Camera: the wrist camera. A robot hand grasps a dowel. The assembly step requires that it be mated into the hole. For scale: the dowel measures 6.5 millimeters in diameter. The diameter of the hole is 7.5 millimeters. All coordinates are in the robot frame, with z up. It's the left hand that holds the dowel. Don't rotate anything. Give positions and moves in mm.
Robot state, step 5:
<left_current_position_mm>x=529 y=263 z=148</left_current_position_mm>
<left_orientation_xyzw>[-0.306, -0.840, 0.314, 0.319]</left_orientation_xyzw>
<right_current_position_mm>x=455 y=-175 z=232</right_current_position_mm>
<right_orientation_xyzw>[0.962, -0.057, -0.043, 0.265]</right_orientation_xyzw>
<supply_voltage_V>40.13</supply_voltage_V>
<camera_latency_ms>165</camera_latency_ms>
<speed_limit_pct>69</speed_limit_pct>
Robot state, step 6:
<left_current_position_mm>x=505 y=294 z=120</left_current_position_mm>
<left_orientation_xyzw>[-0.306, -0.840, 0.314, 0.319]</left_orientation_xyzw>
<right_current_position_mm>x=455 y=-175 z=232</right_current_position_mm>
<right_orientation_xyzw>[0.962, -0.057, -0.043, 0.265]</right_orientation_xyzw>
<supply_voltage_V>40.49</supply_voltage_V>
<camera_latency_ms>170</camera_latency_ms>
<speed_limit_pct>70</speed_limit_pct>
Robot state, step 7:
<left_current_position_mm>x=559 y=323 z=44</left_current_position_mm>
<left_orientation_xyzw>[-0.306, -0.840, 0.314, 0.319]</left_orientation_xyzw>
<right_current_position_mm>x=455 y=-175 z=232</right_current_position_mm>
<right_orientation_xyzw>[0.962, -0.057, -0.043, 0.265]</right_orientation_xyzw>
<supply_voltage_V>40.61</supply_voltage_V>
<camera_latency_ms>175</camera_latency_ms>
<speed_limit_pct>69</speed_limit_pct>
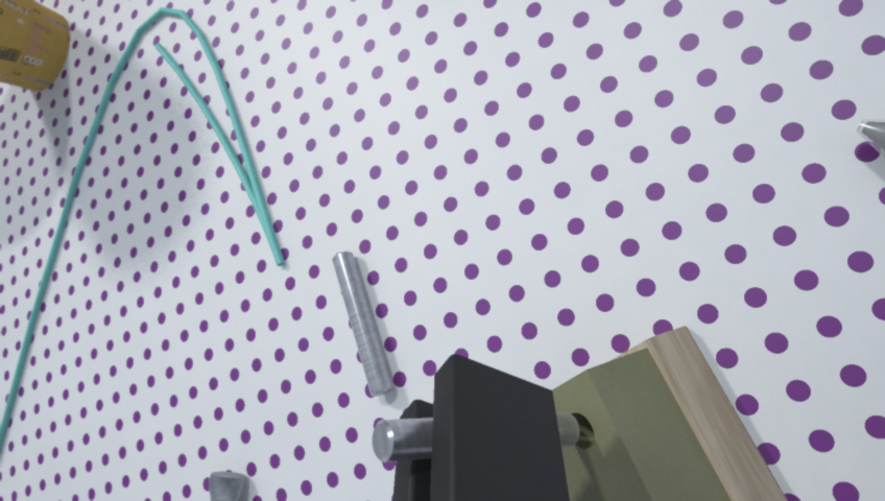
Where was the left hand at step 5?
x=529 y=263 z=148
